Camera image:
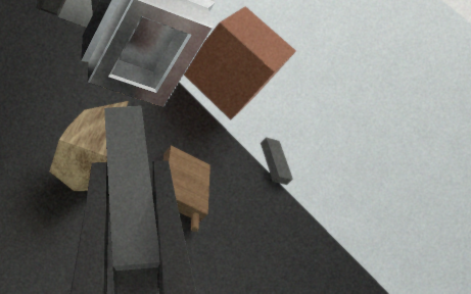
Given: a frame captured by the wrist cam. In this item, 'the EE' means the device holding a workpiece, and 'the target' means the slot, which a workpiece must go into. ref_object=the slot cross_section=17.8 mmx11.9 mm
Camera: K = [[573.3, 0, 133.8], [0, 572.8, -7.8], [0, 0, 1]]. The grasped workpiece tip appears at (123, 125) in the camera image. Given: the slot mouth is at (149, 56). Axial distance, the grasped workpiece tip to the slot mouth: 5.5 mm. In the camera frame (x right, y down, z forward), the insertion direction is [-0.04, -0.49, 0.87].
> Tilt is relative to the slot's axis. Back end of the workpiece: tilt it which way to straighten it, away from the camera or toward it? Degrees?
Toward the camera, 7°

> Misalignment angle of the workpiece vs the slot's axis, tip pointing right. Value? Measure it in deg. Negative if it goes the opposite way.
-2

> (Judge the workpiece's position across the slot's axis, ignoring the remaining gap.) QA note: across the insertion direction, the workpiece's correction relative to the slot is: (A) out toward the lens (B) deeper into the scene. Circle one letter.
A

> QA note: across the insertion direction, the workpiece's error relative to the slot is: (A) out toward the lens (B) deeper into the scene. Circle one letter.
B

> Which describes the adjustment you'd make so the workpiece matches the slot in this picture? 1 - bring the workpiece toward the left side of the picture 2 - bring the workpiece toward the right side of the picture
2

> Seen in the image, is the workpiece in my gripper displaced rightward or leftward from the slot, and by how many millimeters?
Leftward, 7.5 mm

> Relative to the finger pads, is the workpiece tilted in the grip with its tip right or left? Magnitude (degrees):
3 degrees left

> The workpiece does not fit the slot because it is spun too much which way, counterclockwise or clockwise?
counterclockwise

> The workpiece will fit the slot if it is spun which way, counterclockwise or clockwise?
clockwise

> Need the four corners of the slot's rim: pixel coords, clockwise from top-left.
(142, 18), (188, 35), (155, 90), (111, 75)

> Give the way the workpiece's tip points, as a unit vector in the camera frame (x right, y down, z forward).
[-0.08, -0.59, 0.80]

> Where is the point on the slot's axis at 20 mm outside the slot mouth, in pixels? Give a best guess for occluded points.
(155, 112)

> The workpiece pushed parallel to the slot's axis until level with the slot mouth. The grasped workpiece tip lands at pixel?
(122, 110)

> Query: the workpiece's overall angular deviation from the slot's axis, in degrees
7
